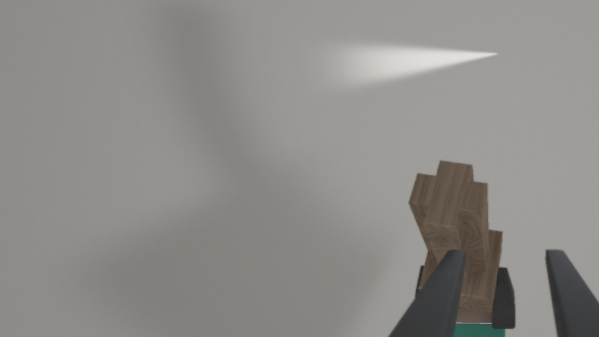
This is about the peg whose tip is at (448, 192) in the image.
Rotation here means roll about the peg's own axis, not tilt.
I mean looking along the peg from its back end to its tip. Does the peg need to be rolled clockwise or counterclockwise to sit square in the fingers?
clockwise
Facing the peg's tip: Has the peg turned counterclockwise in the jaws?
no
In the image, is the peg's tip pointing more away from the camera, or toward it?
toward
